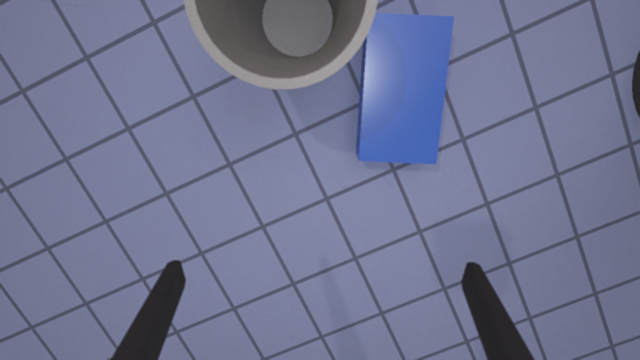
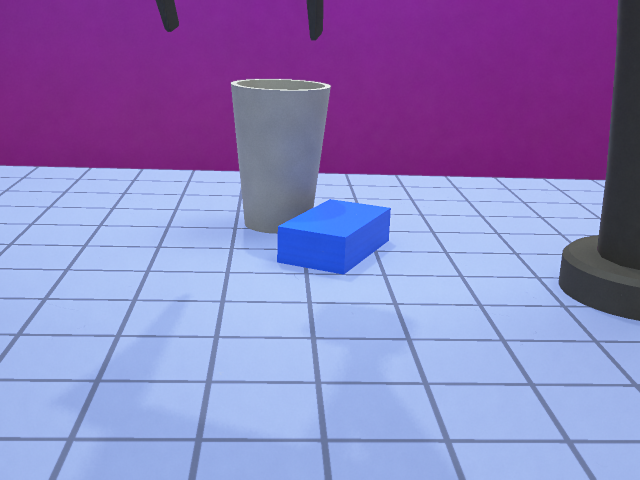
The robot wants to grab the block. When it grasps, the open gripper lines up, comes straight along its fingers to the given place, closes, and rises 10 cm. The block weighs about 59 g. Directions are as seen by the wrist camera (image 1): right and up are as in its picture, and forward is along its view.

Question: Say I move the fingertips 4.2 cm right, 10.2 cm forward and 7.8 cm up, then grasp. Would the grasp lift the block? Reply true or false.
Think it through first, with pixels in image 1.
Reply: Open fingertips: (324, 85) and (474, 85)
Their height above the table: 0.7 cm
Way in: clear.
The fingers overlap it by 1.8 cm from their tips.
Width at the pads: 4.1 cm
Once gripped, the pads press on it head-on.
Weight: about 59 g
Center of mass: (400, 90)
The pads can hold that.
Answer: true

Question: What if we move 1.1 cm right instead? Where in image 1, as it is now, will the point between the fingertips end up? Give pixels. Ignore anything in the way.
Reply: (359, 271)

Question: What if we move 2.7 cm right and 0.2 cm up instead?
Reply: (417, 263)
